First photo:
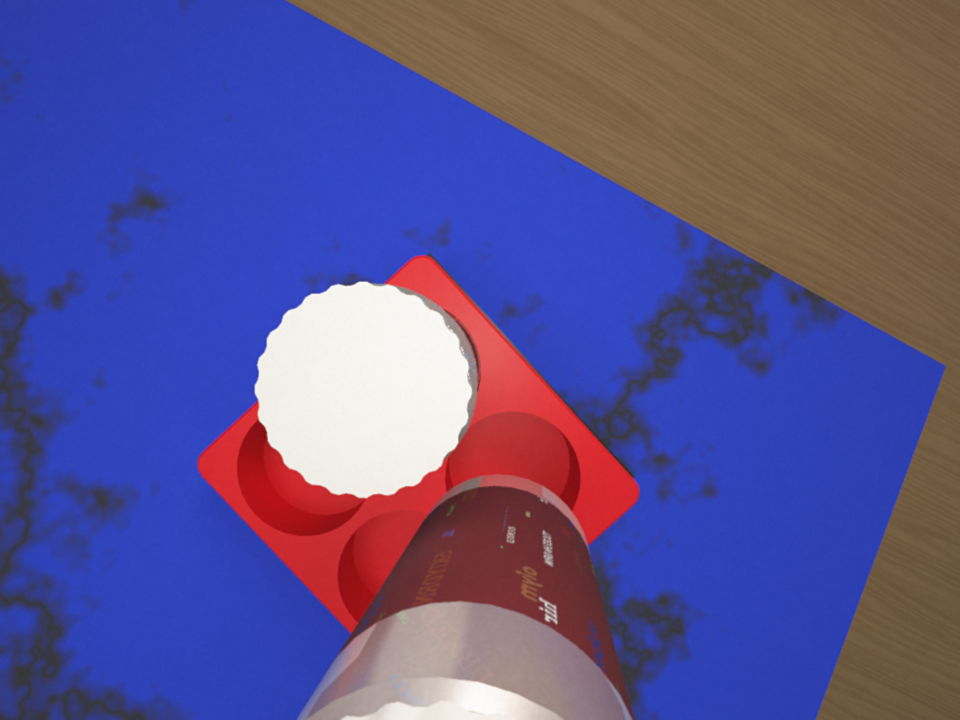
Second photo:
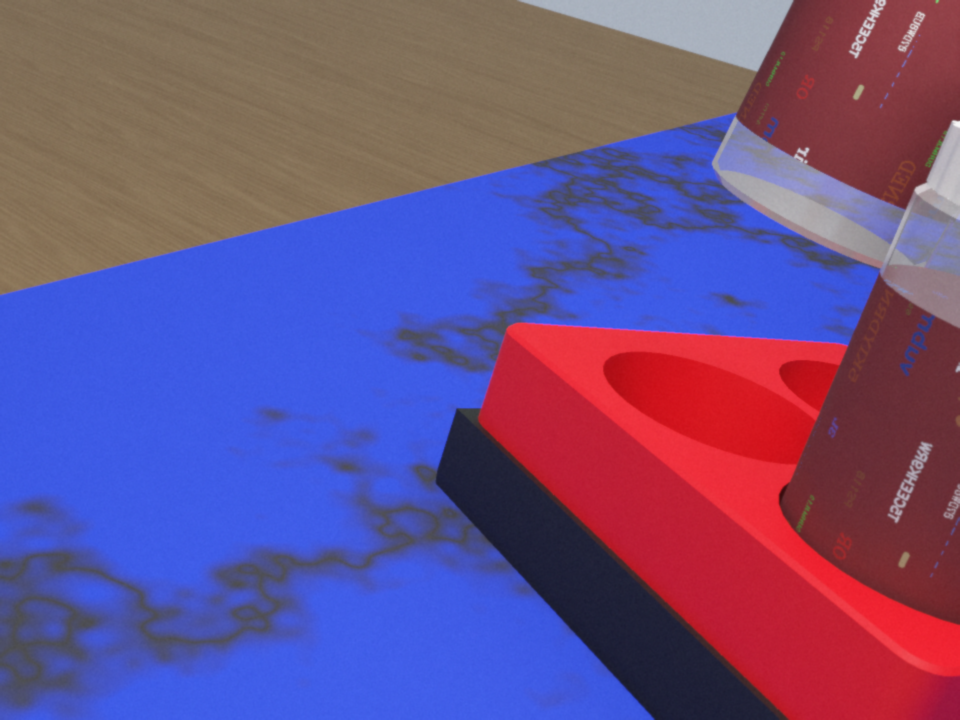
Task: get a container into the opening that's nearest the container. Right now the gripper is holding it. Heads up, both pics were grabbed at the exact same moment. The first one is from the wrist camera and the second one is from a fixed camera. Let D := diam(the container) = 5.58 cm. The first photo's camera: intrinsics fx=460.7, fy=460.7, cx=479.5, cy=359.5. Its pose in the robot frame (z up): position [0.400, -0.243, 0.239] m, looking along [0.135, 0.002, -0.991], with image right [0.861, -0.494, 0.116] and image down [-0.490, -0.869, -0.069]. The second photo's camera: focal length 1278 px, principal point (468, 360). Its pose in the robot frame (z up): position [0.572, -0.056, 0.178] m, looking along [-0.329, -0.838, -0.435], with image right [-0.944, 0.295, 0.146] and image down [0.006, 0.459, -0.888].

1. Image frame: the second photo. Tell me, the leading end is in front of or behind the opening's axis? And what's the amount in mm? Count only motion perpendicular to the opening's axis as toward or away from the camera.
12.4 mm behind

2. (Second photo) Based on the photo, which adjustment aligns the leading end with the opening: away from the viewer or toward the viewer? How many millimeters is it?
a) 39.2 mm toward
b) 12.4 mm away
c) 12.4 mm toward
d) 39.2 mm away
c

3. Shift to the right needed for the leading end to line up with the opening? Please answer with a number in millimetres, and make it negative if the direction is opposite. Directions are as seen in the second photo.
-5.4

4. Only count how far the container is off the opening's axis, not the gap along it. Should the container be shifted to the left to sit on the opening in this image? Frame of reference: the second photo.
Yes

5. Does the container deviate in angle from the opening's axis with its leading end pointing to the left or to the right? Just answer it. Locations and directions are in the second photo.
Left

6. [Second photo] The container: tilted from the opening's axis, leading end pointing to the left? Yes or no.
Yes
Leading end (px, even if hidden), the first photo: (501, 557)
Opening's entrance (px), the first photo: (512, 478)
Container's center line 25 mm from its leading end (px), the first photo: (495, 599)
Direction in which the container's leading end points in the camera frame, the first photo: [0.12, -0.03, 0.99]
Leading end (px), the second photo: (814, 220)
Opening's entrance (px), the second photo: (716, 404)
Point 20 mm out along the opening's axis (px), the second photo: (746, 329)
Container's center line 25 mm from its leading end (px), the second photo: (867, 123)
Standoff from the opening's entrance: 47.8 mm
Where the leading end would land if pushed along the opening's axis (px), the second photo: (743, 397)
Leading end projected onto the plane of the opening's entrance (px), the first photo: (496, 505)
